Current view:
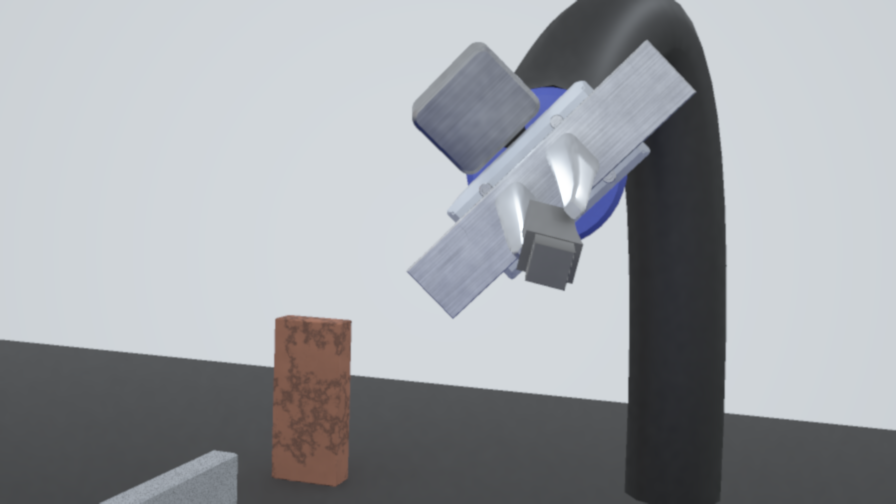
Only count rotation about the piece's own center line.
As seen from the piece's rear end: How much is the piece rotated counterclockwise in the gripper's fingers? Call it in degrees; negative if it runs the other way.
-32

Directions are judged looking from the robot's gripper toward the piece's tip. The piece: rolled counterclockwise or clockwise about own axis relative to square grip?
Clockwise

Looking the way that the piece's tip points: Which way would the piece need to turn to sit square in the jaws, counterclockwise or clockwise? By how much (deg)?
32° counterclockwise

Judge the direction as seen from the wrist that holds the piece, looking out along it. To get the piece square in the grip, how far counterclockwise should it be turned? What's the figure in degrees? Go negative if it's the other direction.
32
